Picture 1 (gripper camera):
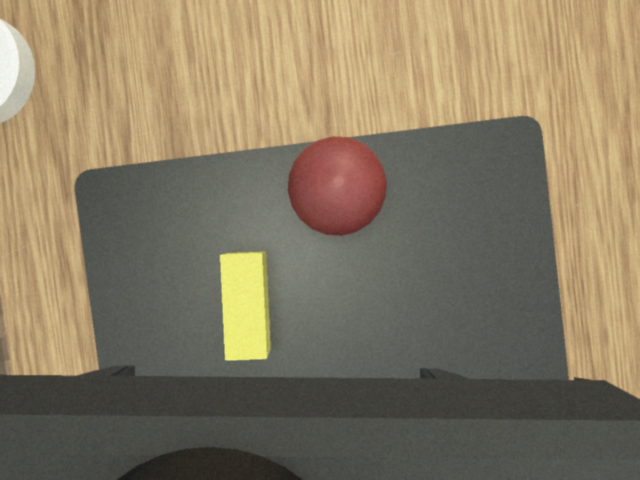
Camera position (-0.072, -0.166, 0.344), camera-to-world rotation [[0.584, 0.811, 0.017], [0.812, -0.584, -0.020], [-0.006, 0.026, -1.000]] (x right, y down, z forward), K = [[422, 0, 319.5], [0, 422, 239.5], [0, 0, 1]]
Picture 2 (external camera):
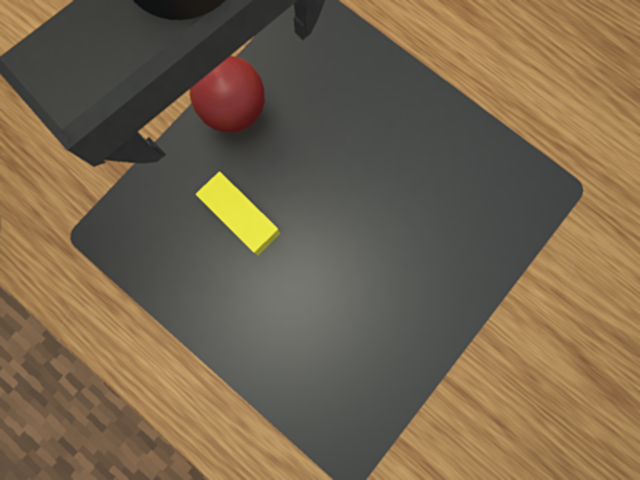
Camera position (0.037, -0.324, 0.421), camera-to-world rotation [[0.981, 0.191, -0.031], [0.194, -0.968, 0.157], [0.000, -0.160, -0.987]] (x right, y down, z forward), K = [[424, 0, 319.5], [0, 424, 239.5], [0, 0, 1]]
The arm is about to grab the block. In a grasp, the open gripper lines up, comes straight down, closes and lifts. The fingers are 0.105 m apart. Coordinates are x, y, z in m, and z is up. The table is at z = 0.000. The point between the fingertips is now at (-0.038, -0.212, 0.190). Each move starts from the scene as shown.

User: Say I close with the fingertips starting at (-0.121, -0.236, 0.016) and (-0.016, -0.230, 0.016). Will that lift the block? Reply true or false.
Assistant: false

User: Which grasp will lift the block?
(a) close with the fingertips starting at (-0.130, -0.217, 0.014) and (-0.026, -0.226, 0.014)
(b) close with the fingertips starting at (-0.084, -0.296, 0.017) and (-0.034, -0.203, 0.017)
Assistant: (b)

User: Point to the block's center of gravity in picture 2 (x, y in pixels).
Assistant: (238, 214)

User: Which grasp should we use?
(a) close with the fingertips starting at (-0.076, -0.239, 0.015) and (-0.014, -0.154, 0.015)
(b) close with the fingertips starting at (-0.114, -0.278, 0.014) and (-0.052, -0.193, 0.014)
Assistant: (b)

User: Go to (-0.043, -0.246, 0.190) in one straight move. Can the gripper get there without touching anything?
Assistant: Yes.

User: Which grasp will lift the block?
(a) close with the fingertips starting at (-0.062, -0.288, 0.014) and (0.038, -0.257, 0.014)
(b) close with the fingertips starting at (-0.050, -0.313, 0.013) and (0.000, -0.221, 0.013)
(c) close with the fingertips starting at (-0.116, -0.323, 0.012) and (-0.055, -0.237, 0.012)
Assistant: (b)

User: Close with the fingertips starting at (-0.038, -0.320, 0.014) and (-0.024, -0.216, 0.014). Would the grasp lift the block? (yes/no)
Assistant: yes

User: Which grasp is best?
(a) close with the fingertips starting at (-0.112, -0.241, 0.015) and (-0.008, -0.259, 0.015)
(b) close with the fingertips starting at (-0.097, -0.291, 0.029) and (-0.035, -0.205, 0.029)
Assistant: (a)

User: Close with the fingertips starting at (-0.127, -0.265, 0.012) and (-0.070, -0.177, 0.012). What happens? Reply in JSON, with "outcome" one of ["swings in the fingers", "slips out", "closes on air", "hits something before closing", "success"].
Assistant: {"outcome": "hits something before closing"}

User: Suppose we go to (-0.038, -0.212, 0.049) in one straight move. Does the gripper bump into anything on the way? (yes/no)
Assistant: no
